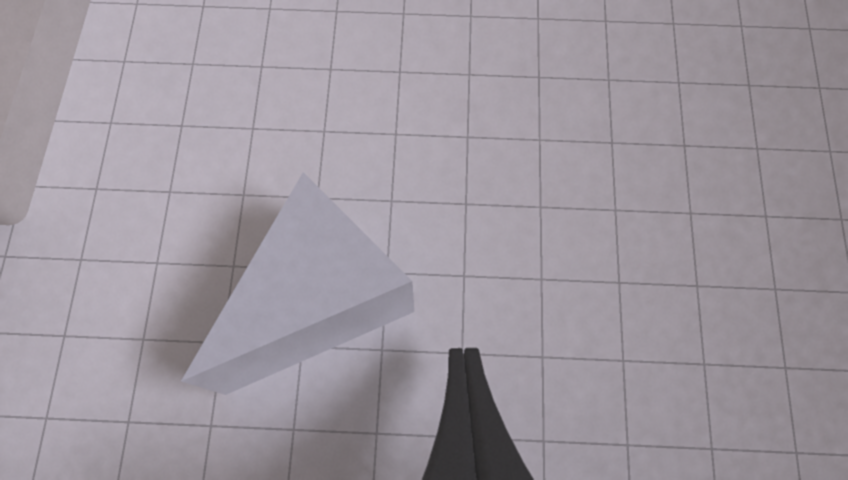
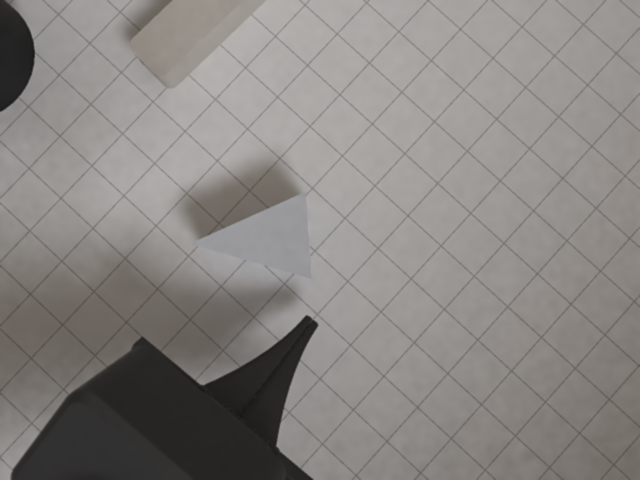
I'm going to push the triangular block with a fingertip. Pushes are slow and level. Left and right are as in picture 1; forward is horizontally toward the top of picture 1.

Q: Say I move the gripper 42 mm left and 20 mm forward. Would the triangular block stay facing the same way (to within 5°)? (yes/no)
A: no

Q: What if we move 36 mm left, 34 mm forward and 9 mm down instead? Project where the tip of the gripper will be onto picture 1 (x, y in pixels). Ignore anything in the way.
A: (329, 239)
